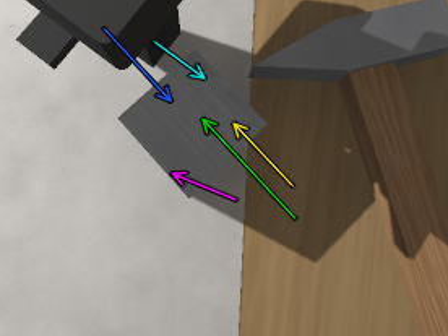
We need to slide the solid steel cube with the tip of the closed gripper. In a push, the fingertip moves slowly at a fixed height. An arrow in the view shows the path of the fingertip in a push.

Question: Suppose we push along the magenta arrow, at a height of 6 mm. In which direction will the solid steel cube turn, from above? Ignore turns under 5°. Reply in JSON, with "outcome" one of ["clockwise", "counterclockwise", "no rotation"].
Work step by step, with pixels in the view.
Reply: The push goes from [236, 199] to [172, 173].
In the view, it goes mostly left.
The center of mass is at [192, 127].
The push's line passes below the center of mass.
Pushing left, below the center of mass, turns it clockwise.
Answer: {"outcome": "clockwise"}
